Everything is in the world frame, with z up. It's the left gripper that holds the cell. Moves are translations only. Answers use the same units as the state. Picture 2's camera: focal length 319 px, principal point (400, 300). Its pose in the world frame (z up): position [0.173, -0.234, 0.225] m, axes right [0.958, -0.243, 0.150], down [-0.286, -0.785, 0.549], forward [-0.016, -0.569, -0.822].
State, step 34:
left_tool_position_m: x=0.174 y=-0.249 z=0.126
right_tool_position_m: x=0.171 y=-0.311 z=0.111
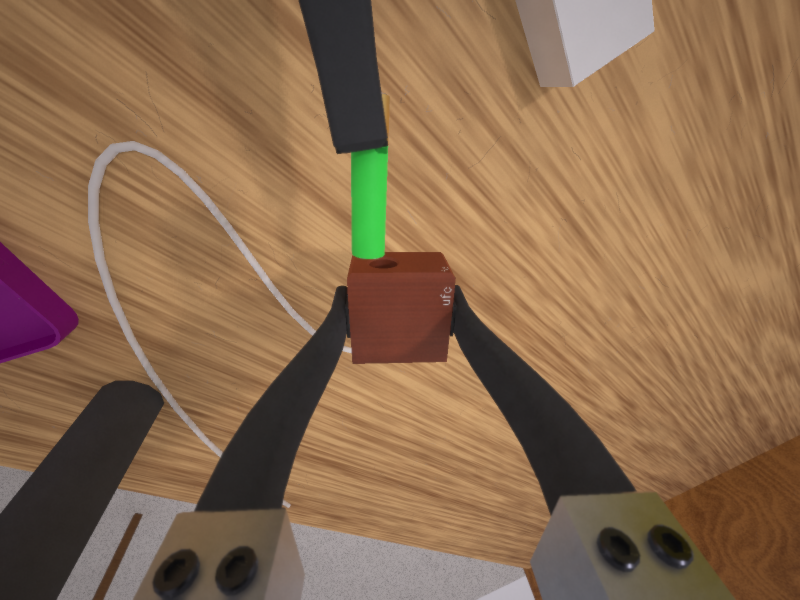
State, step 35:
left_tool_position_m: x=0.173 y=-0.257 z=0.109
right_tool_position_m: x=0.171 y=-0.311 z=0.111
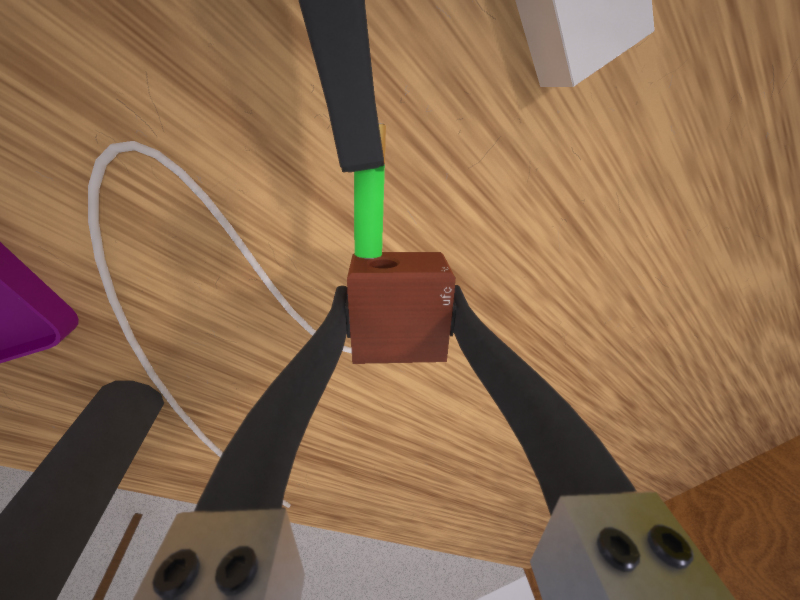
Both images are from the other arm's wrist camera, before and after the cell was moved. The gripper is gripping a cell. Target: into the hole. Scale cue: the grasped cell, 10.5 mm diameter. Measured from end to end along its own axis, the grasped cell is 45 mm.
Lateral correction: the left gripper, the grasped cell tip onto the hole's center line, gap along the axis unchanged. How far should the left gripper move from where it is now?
x=0.005 y=-0.001 z=0.001
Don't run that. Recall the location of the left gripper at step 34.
x=0.174 y=-0.249 z=0.126
